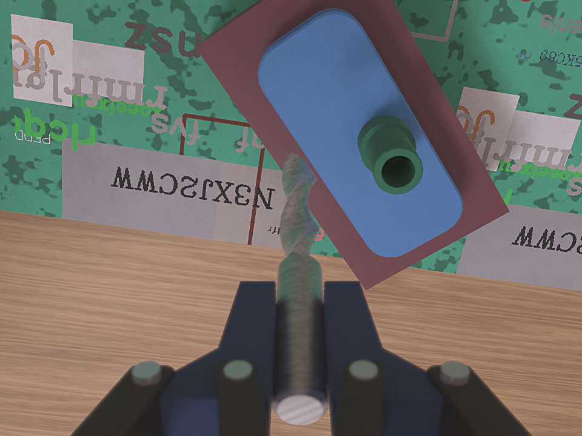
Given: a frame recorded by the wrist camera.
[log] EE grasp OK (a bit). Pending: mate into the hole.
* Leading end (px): (299, 165)
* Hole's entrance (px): (398, 171)
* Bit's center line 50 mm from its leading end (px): (299, 266)
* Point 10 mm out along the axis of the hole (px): (403, 182)
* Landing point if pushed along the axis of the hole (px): (299, 157)
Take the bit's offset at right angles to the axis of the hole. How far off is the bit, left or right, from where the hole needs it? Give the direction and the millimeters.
30.1 mm left
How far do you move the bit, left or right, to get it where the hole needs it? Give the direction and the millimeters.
30.1 mm right
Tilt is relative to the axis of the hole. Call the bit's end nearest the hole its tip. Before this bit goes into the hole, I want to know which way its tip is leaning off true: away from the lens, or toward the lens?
Toward the lens
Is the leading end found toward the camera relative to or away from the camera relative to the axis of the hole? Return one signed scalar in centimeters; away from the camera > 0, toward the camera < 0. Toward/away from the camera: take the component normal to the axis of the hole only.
-1.31
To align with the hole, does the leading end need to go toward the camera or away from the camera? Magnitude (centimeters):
Away, 1.31 cm
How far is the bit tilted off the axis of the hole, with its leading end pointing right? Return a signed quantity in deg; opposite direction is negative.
3
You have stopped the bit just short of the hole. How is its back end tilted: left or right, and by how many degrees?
Left, 3°
